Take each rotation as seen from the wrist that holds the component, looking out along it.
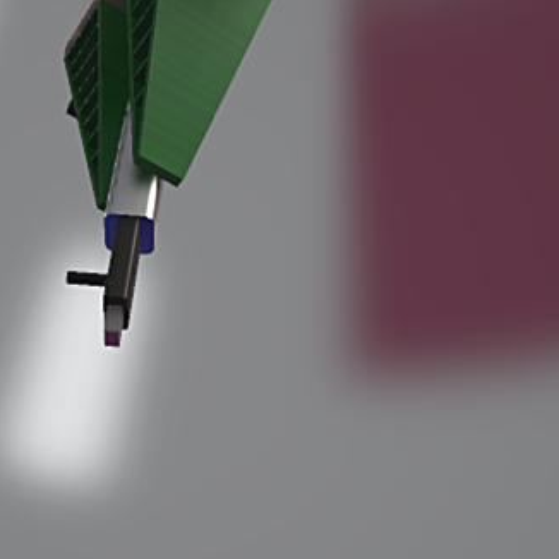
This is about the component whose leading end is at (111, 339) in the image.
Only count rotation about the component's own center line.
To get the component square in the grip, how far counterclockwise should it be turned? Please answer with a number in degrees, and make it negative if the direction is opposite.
31
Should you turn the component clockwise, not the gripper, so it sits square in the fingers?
no
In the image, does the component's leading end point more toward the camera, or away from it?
toward
